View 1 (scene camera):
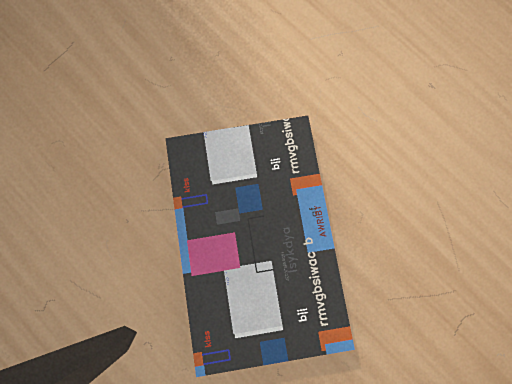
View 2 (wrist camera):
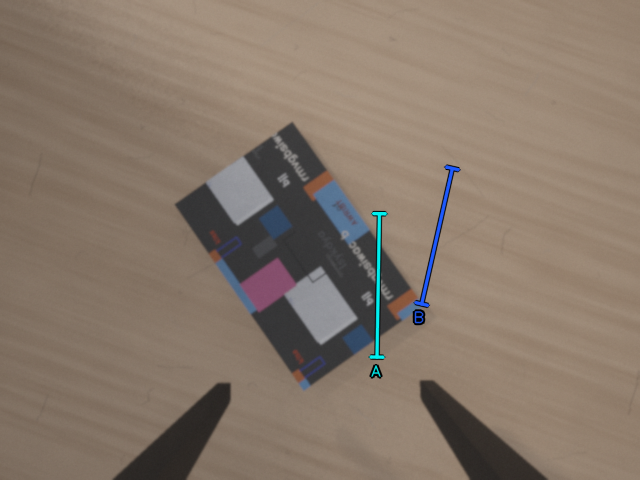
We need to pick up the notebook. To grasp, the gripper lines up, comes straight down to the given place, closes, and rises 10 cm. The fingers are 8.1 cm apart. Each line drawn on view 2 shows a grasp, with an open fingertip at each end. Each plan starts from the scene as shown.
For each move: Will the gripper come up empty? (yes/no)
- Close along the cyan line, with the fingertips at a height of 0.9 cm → yes
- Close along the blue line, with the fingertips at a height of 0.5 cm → yes
